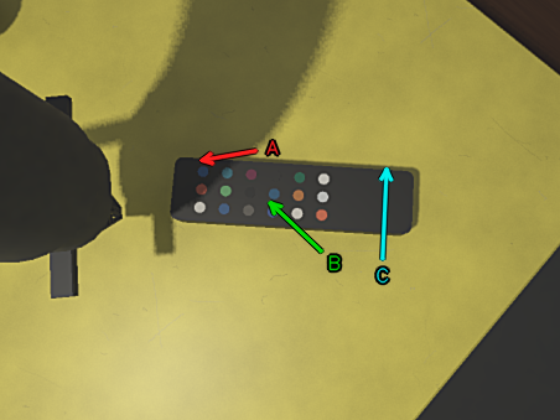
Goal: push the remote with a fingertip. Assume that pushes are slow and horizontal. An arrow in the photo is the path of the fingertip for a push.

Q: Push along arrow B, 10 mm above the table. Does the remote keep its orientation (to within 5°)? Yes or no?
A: No
